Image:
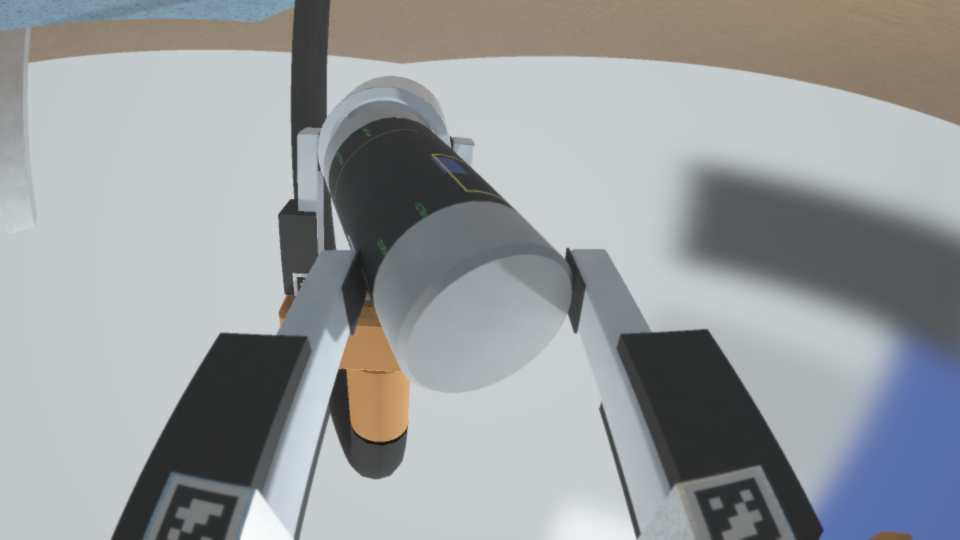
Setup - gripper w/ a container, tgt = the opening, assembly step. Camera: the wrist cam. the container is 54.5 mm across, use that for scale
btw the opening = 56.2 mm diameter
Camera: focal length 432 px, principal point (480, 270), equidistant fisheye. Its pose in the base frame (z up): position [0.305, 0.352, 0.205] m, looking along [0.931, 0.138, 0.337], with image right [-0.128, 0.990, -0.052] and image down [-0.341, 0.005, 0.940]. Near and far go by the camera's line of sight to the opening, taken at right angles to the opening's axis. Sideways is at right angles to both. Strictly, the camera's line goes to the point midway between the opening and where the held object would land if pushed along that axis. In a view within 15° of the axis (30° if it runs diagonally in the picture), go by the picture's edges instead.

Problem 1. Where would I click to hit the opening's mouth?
(383, 153)
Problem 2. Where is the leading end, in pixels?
(379, 161)
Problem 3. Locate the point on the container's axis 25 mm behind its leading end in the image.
(394, 183)
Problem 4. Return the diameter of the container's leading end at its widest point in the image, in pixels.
106
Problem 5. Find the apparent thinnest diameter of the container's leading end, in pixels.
92
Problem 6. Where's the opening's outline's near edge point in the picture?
(399, 103)
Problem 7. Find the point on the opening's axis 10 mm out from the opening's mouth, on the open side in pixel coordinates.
(381, 158)
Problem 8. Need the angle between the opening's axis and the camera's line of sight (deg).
18
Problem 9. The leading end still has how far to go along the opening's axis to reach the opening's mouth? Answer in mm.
22.7 mm
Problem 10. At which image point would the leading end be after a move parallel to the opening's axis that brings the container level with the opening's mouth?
(383, 147)
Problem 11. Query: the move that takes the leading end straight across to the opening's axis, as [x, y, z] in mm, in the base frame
[0.7, -0.1, 3.0]
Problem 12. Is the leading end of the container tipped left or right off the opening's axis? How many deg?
21° left
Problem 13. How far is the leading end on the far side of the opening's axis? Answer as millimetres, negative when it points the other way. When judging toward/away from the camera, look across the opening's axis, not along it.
-3.0
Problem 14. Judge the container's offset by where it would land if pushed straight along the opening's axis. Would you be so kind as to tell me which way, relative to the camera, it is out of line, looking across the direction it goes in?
Toward the camera
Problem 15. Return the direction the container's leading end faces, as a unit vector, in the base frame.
[0.89, -0.34, -0.30]
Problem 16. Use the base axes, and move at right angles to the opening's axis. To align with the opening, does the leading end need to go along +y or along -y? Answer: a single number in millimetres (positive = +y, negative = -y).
-0.1
